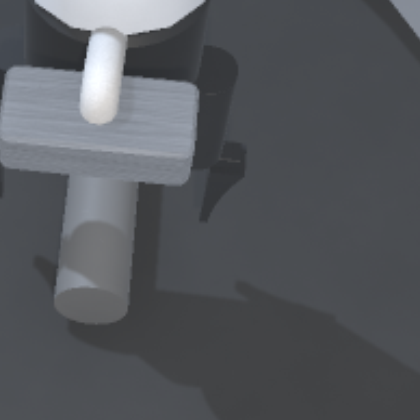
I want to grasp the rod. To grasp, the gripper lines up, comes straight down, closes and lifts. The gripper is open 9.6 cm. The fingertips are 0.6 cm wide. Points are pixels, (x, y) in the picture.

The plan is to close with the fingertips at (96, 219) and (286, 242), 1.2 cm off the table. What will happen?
A finger hits the rod on the way in.
